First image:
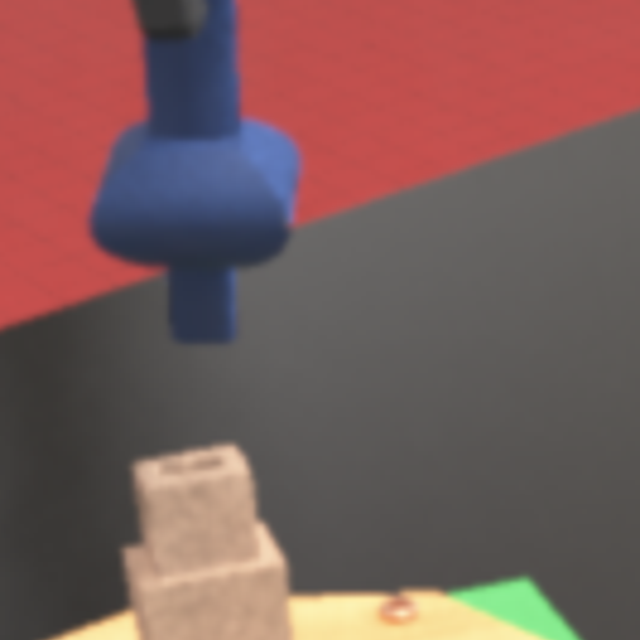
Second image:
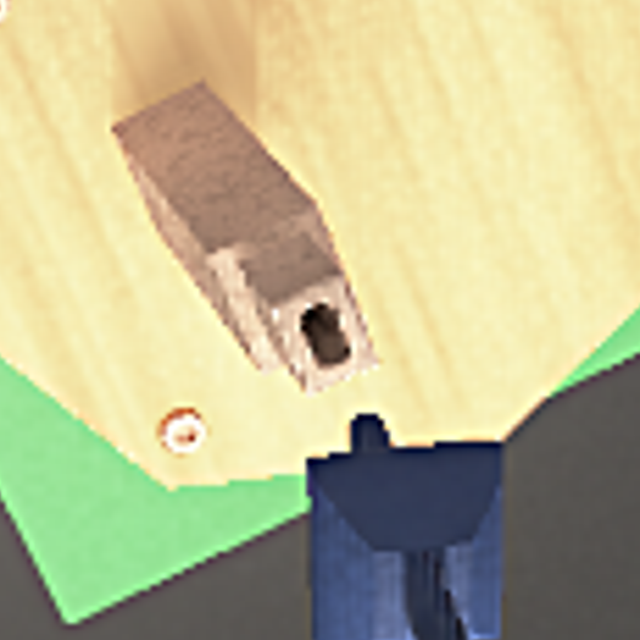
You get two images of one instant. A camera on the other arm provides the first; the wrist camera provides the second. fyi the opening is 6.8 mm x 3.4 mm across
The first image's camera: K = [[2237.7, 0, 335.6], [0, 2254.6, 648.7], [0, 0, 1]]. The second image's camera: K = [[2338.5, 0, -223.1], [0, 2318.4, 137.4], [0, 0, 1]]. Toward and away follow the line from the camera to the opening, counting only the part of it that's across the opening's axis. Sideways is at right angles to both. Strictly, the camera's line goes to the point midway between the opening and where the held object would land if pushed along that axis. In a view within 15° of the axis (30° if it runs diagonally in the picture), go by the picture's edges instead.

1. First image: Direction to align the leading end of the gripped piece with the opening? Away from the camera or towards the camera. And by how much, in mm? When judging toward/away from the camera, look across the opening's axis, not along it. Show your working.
The first image: tip at x=204, y=336, opening at x=190, y=465
The second image: tip at x=365, y=442, opening at x=326, y=336
Let g be the gap along the axis, d the offset away from the first image's camera, and s the offset to the right in the first image
s ≈ 3.1 mm
In the first image it looks 12.1 mm out along the axis: 0.94 g + 0.35 d = 12.1
In the second image it looks -3.2 mm across the axis (right is positive): 0.93 d - 0.37 s = -3.2
Solving: g = 13.7 mm, d = -2.2 mm
Answer: Away, 2.2 mm
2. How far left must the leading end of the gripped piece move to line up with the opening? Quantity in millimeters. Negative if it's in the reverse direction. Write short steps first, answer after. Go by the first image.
Tip at x=204, y=336, opening at x=190, y=465
Gap along the axis ≈ 13.8 mm
Pushed straight in, it lands at x=221, y=468
Its miss has a component of 30.5 px right
Scale that way ≈ 9.98 px/mm
Offset = 30.5 / 9.98 = 3.1 mm
Answer: 3.1
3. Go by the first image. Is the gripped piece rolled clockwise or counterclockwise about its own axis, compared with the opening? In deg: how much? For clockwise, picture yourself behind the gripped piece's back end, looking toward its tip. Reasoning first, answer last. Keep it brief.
Across its tip, its midline runs from x=170, y=335 to x=237, y=336
Matched to the opening, that would run from x=171, y=340 to x=236, y=332
So it's rolled about 17° clockwise
Answer: Clockwise, 17°
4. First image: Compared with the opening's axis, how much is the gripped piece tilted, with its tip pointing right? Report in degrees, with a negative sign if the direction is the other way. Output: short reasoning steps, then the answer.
Tip at x=204, y=336
20 mm back along its center line: x=194, y=139
If it were straight, that would be at x=177, y=130
The difference has a component of 15.9 px right
At about 10.79 px/mm, that's 15.9 / 10.79 = 1.5 mm
Its back end leans asin(1.5 / 20) = 4° that way, so its tip points left
Answer: -4
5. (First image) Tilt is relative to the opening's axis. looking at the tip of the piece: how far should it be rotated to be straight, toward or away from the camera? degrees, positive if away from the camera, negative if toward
-10°
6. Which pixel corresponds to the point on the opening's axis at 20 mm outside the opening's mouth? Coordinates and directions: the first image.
x=163, y=271
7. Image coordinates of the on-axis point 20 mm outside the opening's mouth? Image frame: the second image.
x=410, y=439
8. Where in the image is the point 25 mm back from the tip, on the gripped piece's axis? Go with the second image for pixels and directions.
x=437, y=629
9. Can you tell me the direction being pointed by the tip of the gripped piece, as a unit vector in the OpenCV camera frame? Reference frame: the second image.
[0.00, -0.47, 0.88]
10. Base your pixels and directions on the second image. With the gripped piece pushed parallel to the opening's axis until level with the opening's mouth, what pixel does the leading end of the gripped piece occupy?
x=310, y=371
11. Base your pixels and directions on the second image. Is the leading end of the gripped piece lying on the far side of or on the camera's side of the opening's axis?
Far side
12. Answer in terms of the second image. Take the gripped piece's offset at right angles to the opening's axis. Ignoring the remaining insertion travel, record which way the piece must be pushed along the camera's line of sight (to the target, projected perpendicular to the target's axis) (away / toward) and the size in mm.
Toward, 2.1 mm
